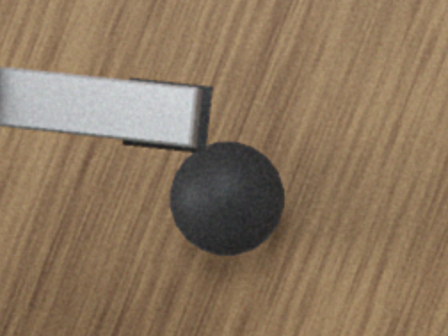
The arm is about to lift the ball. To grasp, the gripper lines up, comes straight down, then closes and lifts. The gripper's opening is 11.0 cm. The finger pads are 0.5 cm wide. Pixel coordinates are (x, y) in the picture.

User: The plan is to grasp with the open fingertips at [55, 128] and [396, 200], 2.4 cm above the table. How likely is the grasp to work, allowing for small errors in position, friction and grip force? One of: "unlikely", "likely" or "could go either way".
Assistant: could go either way
